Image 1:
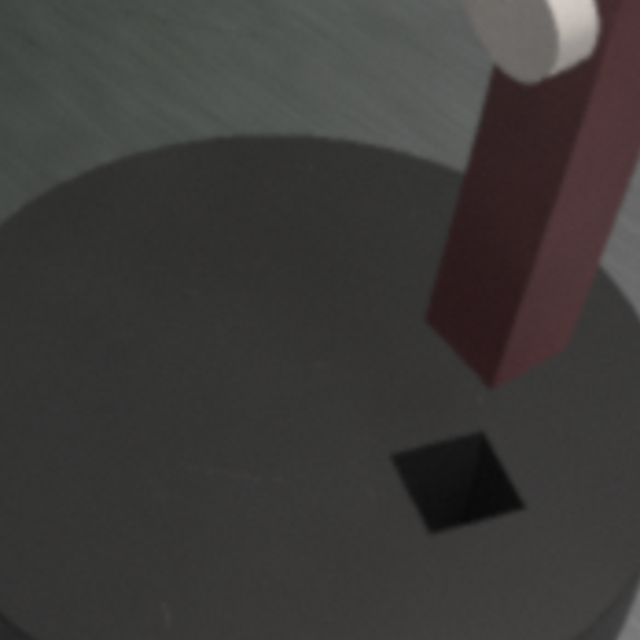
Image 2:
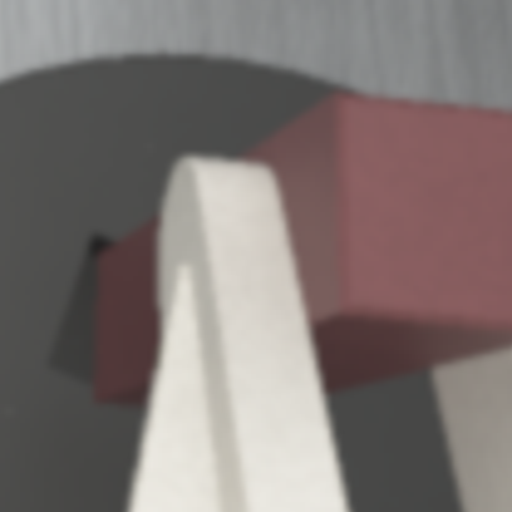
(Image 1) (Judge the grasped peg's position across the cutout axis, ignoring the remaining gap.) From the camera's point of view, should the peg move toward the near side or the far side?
Toward the near side.

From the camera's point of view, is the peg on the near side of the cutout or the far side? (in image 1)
The far side.

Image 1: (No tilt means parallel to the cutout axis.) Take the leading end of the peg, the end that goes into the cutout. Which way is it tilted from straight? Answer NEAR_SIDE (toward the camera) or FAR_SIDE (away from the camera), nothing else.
FAR_SIDE

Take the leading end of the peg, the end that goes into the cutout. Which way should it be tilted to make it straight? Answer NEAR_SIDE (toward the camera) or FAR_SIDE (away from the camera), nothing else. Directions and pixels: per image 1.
NEAR_SIDE

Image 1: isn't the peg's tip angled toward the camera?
no

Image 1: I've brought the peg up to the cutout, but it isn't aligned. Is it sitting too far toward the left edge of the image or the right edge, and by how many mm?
The right edge, 0.7 mm

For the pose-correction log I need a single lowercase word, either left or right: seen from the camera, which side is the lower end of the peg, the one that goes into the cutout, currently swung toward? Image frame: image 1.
left

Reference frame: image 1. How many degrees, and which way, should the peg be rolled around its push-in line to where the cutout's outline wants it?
16.6° clockwise.

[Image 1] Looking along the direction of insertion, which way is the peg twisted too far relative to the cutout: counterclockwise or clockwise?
counterclockwise
